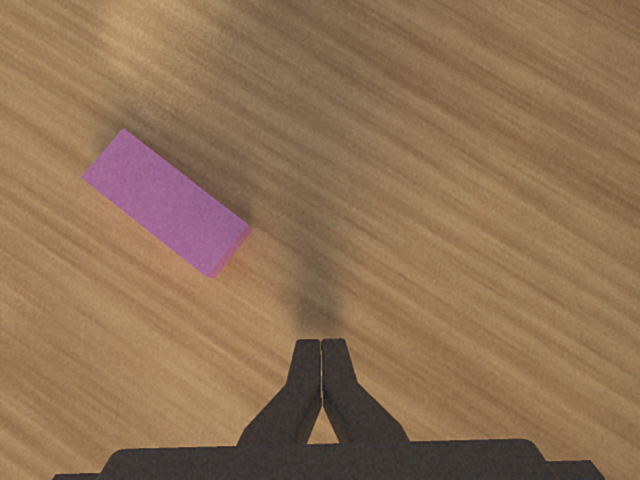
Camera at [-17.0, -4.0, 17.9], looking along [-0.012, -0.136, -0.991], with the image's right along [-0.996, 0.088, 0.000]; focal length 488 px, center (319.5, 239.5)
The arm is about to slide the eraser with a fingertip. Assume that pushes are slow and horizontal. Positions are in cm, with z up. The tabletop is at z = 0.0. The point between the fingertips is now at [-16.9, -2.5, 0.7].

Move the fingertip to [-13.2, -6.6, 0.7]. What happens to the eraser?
It slides along with almost no turn.
